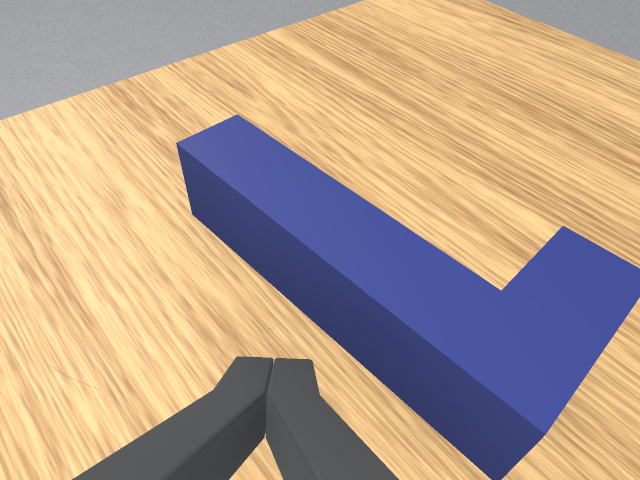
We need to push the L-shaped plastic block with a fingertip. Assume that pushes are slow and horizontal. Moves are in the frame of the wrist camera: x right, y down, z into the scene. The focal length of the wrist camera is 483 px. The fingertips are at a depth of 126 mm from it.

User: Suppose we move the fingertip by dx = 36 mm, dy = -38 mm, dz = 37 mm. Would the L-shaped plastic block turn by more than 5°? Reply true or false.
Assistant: true

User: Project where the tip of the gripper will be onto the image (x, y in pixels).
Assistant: (390, 235)

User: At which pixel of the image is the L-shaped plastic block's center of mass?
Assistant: (385, 277)

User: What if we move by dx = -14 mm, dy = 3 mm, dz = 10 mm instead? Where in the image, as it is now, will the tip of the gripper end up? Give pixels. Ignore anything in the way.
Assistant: (227, 380)

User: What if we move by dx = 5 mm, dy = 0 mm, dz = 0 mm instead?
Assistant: (293, 379)
